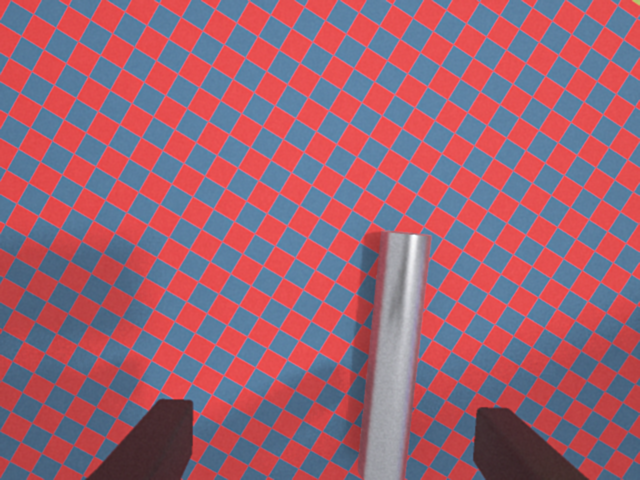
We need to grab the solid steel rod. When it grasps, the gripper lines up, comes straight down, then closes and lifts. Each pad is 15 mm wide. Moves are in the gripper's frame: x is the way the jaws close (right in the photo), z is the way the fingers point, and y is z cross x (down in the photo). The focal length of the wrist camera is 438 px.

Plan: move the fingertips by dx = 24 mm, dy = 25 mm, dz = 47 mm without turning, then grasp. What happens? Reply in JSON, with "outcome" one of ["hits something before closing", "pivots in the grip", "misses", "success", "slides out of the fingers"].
{"outcome": "misses"}

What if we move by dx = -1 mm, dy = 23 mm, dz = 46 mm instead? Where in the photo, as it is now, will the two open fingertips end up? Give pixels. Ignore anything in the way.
(220, 423) and (417, 428)

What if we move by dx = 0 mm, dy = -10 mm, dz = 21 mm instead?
(211, 359) and (449, 366)

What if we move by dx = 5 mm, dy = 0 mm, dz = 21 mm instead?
(228, 392) and (463, 398)

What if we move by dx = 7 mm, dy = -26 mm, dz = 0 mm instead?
(225, 326) and (510, 335)

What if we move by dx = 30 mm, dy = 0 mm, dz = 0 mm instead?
(313, 431) and (589, 438)

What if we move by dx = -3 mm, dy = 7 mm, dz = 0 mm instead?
(182, 456) and (462, 462)
